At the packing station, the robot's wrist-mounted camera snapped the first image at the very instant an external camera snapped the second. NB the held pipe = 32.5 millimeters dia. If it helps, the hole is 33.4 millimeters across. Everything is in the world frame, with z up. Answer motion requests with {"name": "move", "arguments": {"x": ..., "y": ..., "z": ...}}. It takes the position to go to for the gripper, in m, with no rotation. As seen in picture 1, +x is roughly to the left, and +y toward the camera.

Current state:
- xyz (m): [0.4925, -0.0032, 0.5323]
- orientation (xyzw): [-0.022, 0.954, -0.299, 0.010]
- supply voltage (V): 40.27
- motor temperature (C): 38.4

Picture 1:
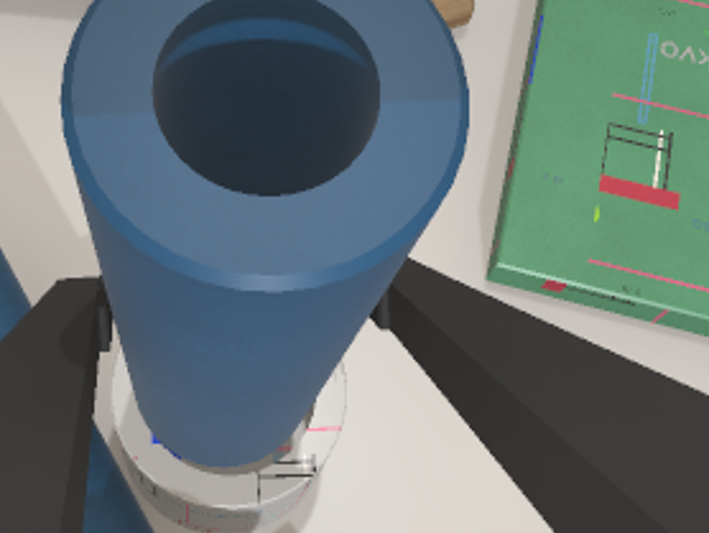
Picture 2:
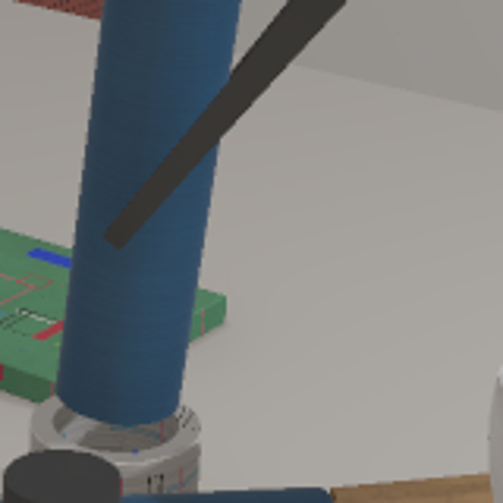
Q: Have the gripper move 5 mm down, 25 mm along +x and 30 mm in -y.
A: {"name": "move", "arguments": {"x": 0.5175, "y": -0.0332, "z": 0.5273}}
